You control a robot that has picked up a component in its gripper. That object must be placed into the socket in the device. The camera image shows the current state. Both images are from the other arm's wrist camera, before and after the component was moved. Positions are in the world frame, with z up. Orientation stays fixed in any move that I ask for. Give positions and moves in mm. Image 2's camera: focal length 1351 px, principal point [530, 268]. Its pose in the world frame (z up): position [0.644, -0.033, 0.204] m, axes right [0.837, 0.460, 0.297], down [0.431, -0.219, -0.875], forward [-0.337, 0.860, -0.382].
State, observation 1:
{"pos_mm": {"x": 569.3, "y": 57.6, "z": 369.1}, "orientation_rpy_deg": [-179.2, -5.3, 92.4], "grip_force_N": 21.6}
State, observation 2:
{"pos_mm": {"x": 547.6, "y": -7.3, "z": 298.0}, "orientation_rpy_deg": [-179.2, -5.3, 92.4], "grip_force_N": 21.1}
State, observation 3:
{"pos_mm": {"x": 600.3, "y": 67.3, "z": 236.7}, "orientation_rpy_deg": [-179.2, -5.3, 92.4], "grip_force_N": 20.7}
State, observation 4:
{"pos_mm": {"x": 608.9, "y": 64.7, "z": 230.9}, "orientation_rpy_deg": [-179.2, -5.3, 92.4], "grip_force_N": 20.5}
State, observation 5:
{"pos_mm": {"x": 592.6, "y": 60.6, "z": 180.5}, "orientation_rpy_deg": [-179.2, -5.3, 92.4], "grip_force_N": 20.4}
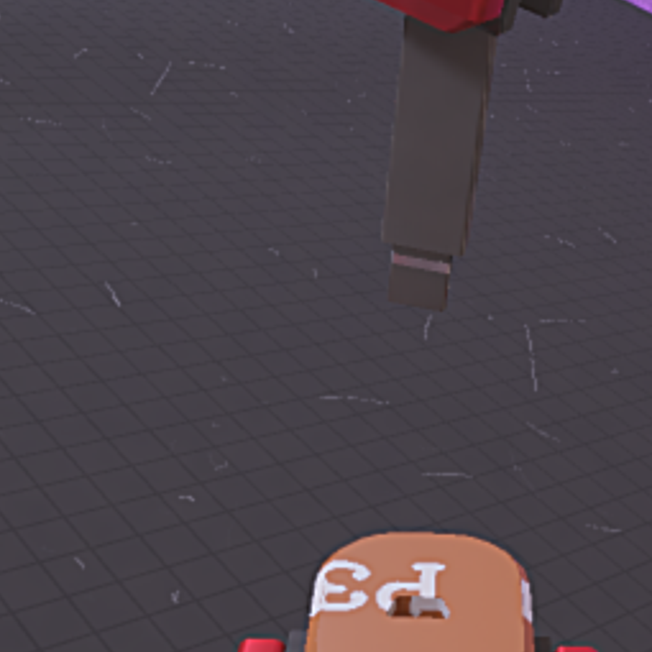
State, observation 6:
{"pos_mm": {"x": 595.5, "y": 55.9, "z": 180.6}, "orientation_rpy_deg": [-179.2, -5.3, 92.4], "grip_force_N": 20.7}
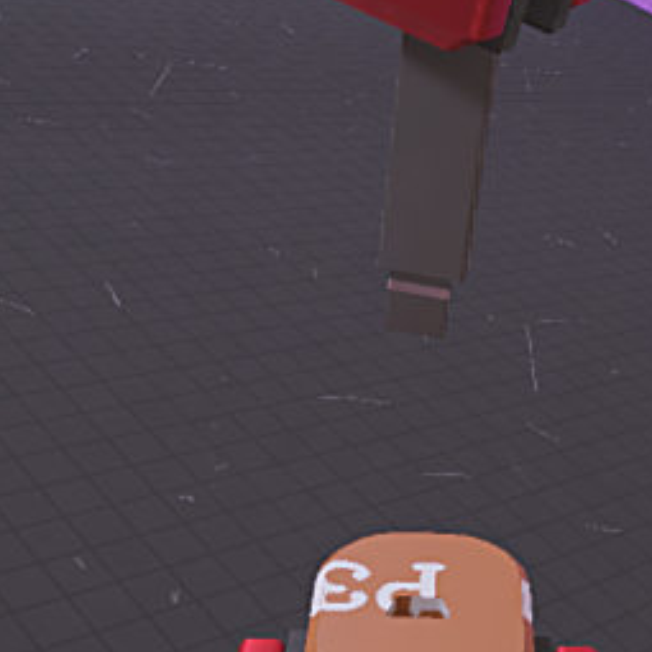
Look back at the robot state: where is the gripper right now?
{"x": 595.5, "y": 55.9, "z": 180.6}

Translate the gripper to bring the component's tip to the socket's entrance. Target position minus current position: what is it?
{"x": 8.7, "y": -0.9, "z": -24.1}

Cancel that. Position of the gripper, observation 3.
{"x": 600.3, "y": 67.3, "z": 236.7}
